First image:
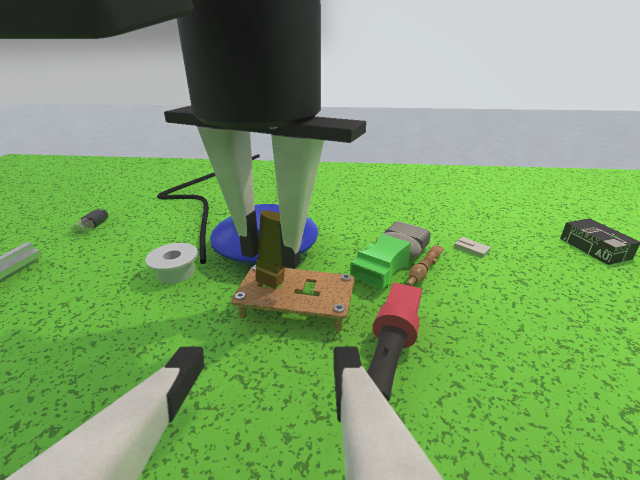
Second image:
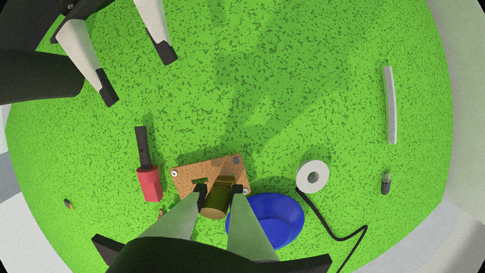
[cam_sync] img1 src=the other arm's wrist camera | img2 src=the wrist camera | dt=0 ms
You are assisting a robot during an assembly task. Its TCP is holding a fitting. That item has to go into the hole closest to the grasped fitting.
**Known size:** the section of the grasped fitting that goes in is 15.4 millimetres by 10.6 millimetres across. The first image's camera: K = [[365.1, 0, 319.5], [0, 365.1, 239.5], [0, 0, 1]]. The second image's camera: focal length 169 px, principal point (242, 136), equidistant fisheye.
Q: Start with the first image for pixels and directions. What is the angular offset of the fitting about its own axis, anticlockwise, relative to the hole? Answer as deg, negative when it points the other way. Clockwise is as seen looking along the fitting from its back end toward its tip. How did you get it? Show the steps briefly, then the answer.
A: Across its tip, its midline runs from (260, 277) to (279, 285)
Matched to the hole, that would run from (258, 278) to (280, 283)
So it's rolled about 14° clockwise
So: -14
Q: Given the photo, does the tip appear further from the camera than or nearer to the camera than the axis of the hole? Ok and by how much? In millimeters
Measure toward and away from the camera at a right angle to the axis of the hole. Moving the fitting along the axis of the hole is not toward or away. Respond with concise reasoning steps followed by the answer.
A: The first image: tip at (269, 281), hole at (270, 282)
The second image: tip at (226, 180), hole at (227, 181)
Let g be the gap along the axis, d the offset away from the first image's camera, and s the offset to the right in the first image
s ≈ -0.7 mm
In the first image it looks 0.8 mm out along the axis: 0.81 g + 0.58 d = 0.8
In the second image it looks -0.7 mm across the axis (right is positive): 0.72 d - 0.7 s = -0.7
Solving: g = 2.2 mm, d = -1.7 mm
So: 1.7 mm nearer
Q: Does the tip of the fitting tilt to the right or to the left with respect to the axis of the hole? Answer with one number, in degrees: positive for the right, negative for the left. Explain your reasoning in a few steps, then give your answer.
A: Tip at (269, 281)
30 mm back along its center line: (273, 242)
If it were straight, that would be at (266, 242)
The difference has a component of 7.0 px to the right
At about 1.63 px/mm, that's 7.0 / 1.63 = 4.3 mm
Its back end leans asin(4.3 / 30) = 8° that way, so its tip points to the left
So: -8
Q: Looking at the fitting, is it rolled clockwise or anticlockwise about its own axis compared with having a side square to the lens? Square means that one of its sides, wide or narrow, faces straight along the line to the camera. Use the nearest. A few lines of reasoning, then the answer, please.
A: Across its tip, its midline runs from (260, 277) to (279, 285)
Square to the camera, that would run from (258, 280) to (280, 282)
So it's rolled about 28° clockwise
So: clockwise
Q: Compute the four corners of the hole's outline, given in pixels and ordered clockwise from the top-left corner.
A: (262, 276), (284, 279), (279, 288), (256, 286)
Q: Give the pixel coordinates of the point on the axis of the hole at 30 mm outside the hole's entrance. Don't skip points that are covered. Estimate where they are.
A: (267, 243)
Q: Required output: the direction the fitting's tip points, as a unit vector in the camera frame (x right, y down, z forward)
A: [-0.14, 0.86, 0.49]
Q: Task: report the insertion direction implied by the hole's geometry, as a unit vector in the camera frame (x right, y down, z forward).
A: [0.00, 0.87, 0.49]
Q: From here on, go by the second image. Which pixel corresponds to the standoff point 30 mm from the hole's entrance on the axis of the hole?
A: (224, 197)
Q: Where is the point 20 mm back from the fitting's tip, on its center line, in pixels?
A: (221, 192)
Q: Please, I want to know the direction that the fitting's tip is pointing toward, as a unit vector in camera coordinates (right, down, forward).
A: [0.13, -0.25, 0.96]
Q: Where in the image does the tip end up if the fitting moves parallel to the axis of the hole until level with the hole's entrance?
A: (226, 179)
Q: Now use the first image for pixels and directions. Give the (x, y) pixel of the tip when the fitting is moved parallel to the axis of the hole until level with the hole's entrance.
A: (269, 284)
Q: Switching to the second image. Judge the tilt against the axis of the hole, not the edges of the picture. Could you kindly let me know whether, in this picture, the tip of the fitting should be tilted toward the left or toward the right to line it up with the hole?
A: The tip should be tilted toward the left.
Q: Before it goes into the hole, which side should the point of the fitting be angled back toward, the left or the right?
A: It should be angled back toward the left.
